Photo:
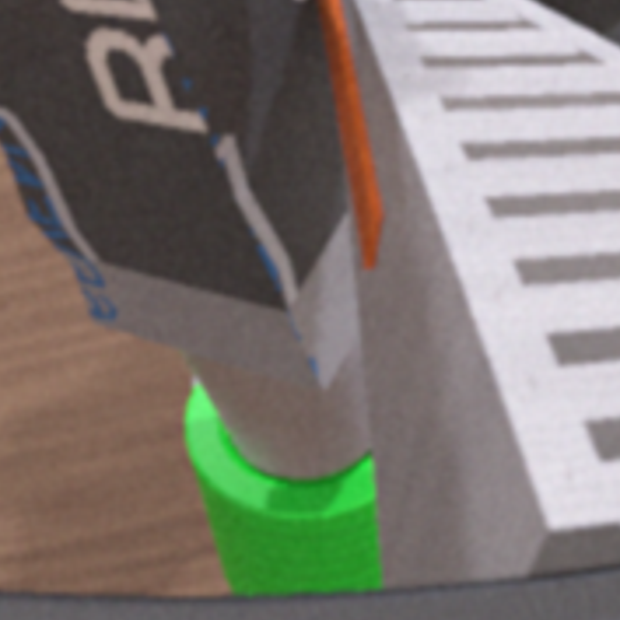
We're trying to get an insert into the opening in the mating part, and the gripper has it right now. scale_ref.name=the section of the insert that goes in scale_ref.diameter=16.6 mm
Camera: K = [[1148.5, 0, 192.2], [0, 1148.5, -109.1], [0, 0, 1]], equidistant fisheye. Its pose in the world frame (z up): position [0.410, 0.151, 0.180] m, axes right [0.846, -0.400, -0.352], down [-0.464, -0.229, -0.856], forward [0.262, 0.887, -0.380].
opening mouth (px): [305, 413]
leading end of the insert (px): [315, 417]
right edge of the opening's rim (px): [386, 401]
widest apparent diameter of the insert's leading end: 144 px
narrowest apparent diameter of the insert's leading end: 112 px
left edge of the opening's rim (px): [225, 423]
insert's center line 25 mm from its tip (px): [241, 261]
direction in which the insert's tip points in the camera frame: [0.32, 0.83, 0.46]
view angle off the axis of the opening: 34.8 degrees
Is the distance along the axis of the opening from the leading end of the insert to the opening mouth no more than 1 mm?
no
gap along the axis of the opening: 0.62 cm
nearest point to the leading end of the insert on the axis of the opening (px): [301, 379]
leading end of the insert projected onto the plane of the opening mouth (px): [319, 450]
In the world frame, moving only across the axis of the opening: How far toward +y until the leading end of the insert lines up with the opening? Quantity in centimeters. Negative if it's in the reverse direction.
+0.49
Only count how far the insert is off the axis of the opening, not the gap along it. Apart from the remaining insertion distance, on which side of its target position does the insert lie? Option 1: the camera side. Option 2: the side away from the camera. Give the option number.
1
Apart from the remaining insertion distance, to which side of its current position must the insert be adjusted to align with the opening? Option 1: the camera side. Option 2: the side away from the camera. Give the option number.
2
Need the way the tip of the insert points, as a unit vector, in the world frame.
[0.01, 0.09, -1.00]
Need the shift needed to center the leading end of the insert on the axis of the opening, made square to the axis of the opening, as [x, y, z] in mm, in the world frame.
[1.3, 4.9, 0.6]
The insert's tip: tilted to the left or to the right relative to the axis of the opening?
right
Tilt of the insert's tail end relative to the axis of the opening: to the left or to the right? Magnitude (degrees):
10.5 degrees left
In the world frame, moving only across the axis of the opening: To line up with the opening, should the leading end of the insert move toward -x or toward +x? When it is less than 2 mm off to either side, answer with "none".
none
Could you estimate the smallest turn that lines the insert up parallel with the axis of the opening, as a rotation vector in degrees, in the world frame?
[5, 9, 1]
